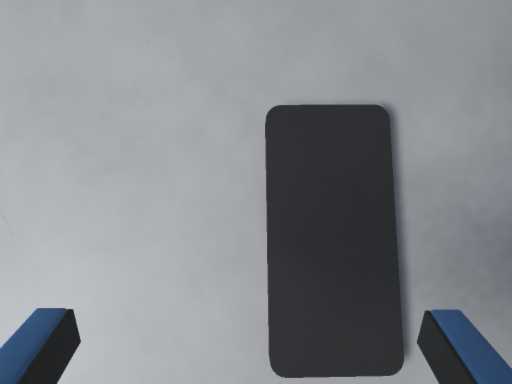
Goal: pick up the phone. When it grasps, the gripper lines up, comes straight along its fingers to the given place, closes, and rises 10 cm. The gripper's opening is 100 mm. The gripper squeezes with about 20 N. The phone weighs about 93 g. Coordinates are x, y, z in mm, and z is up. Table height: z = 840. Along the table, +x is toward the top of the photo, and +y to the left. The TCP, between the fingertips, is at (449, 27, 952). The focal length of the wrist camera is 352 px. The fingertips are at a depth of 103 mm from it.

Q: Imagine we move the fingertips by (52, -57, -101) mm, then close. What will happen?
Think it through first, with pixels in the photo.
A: Open fingertips: (262, 189) and (429, 191)
Their height above the table: 11 mm
Way in: clear.
The fingers overlap it by 2 mm from their tips.
Width at the pads: 76 mm
Once gripped, the pads press on it head-on.
Weight: about 93 g
Center of mass: (330, 234)
The pads can hold that.
Answer: It's held firmly, and lifts cleanly.
